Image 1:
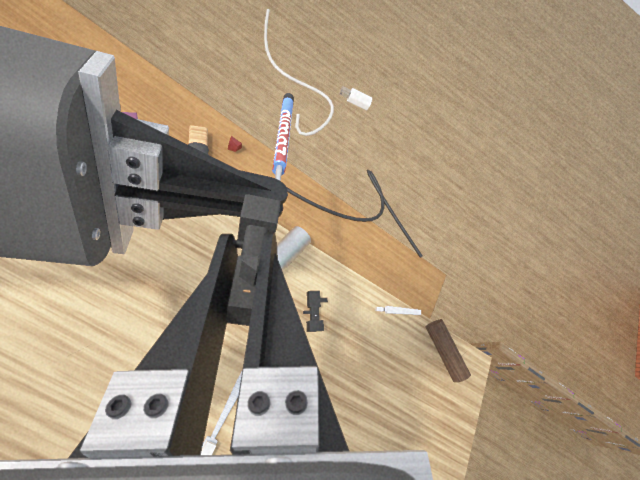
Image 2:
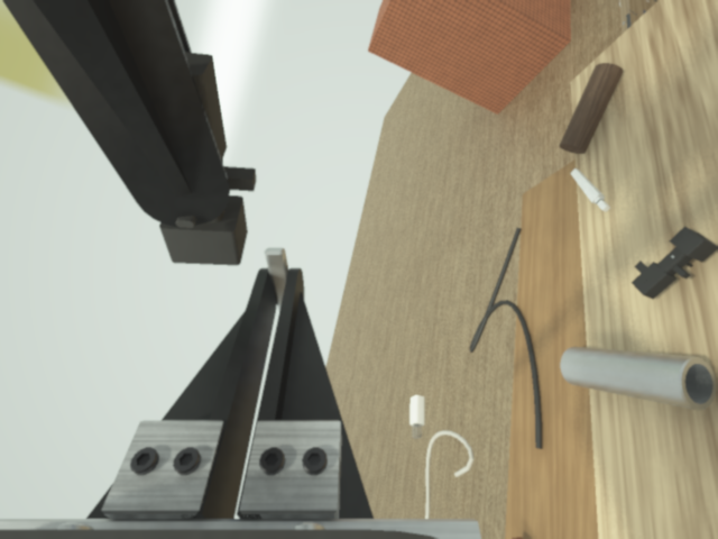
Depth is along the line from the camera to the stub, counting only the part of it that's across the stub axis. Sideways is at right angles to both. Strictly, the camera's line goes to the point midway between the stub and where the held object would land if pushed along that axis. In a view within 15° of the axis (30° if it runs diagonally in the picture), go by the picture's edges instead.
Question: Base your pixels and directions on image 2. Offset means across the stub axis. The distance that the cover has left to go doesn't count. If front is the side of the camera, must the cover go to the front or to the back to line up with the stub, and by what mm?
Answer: To the back, 0.8 mm.
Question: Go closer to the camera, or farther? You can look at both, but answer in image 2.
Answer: Farther.
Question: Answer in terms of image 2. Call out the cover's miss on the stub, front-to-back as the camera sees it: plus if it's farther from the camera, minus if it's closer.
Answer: -0.8 mm
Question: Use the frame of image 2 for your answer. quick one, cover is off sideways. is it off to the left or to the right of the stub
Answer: to the left
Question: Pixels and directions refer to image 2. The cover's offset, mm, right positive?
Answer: -15.5 mm
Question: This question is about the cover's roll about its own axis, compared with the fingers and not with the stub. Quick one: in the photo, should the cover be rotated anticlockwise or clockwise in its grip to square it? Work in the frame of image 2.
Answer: It should be rotated anticlockwise in its grip.
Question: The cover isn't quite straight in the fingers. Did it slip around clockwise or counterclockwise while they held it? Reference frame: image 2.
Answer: It slipped around clockwise, 15.6 degrees.
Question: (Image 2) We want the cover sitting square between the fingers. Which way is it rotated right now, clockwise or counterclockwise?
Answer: Right now it's rotated clockwise, by 15.6°.
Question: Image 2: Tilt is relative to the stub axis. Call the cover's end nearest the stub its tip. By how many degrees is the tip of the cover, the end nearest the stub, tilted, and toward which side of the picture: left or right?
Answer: 5.6° to the left
